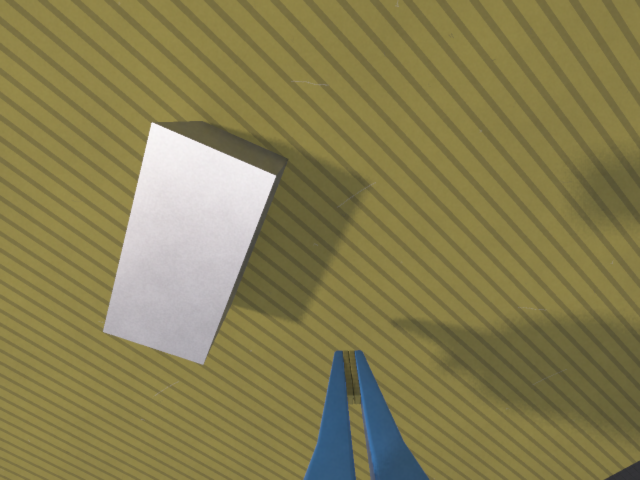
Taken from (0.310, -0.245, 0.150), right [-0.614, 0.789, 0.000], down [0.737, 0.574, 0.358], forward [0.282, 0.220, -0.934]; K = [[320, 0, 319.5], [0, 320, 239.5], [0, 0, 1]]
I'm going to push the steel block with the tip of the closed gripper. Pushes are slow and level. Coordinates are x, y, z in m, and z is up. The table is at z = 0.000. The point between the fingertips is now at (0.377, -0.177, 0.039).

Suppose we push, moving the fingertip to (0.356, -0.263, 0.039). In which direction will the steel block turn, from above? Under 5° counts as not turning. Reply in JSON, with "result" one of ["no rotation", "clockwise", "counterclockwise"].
{"result": "counterclockwise"}

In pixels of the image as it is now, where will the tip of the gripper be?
(200, 195)
